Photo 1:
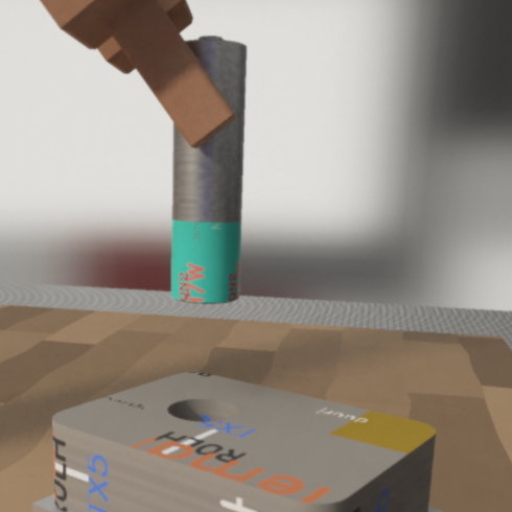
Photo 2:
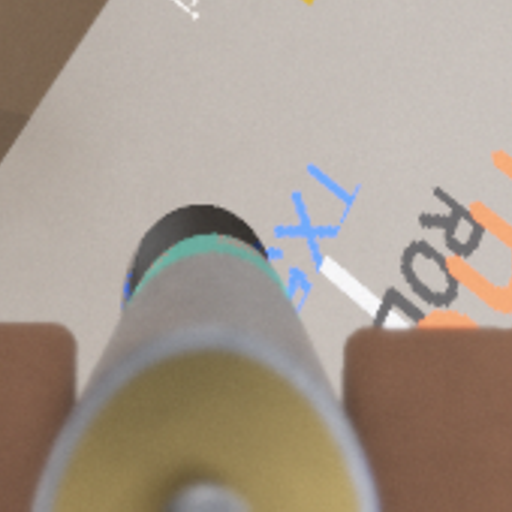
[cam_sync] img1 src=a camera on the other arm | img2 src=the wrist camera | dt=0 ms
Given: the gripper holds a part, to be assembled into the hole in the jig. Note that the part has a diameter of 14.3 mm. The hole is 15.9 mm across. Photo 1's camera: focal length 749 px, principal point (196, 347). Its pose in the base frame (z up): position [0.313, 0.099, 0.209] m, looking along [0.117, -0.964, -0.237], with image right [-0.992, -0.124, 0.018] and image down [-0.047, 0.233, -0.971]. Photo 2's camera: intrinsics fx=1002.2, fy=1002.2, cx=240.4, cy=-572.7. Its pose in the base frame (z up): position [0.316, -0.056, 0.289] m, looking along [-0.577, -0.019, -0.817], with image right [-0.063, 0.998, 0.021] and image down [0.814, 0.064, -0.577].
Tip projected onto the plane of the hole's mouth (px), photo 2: (211, 305)
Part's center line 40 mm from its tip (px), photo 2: (207, 495)
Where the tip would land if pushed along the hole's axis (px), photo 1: (202, 411)
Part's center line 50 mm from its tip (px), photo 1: (210, 44)
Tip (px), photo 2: (210, 348)
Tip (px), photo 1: (205, 298)
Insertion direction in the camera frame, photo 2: [-0.02, 0.58, 0.82]
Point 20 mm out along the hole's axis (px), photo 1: (205, 320)
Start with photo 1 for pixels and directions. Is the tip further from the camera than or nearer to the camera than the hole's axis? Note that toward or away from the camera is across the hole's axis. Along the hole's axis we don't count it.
Nearer
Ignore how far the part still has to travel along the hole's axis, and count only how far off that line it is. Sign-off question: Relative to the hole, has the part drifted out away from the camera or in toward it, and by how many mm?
In toward the camera, 1 mm
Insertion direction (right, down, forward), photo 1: [-0.02, 0.97, 0.24]
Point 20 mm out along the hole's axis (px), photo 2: (196, 336)
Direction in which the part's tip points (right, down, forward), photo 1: [-0.02, 0.97, 0.24]
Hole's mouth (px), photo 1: (203, 409)
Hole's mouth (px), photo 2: (199, 304)
